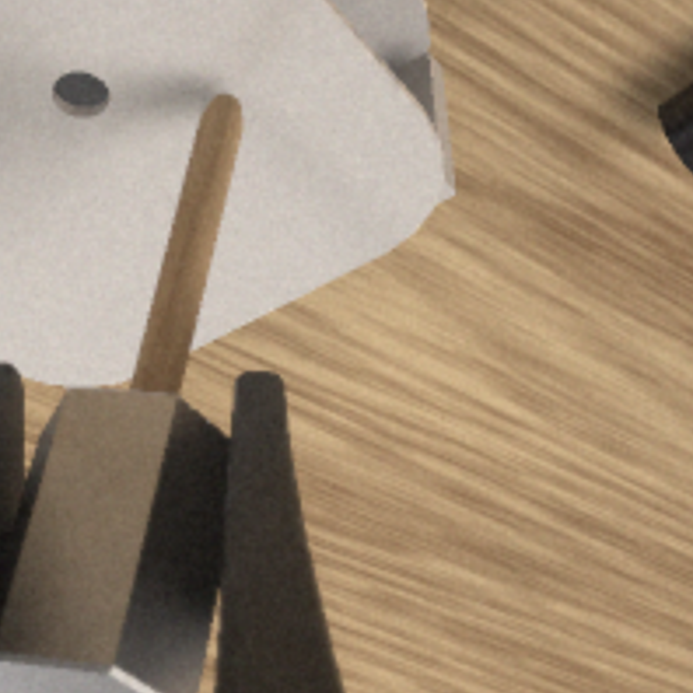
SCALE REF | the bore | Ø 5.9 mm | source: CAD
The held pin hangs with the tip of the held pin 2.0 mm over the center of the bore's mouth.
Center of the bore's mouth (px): [80, 95]
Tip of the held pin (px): [226, 104]
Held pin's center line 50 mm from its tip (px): [116, 546]
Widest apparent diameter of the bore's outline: 59 px
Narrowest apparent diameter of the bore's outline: 45 px
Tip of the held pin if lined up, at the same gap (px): [79, 108]
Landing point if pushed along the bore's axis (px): [226, 91]

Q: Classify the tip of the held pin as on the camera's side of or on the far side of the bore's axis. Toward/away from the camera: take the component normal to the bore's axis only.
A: Camera's side

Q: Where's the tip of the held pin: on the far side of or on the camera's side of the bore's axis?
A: Camera's side

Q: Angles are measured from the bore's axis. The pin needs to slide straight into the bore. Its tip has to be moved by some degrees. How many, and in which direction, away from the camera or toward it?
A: 7 degrees, away from the camera.

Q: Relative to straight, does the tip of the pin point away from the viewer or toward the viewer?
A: toward

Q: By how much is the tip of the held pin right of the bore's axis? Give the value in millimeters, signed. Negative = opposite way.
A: 14.6

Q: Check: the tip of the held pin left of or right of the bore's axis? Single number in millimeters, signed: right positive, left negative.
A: 14.6
